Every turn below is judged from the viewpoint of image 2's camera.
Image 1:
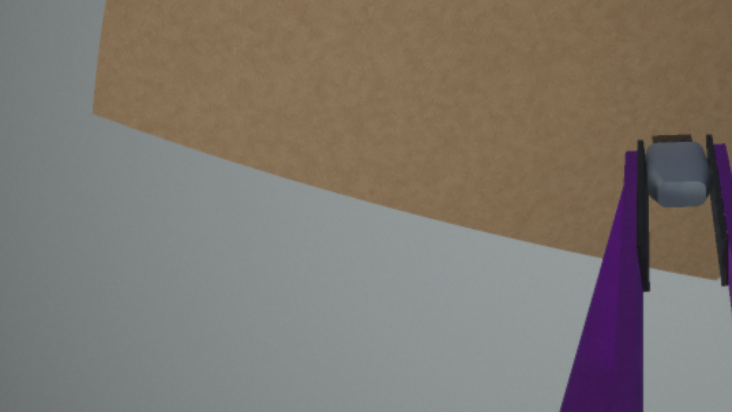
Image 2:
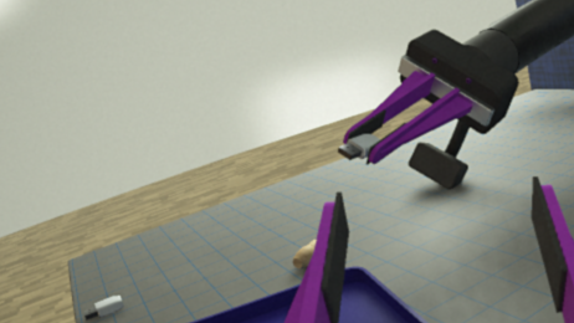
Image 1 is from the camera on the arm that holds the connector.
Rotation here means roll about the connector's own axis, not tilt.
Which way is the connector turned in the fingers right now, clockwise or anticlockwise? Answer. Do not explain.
anticlockwise
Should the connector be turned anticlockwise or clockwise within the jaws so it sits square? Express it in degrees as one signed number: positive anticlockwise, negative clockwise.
-4
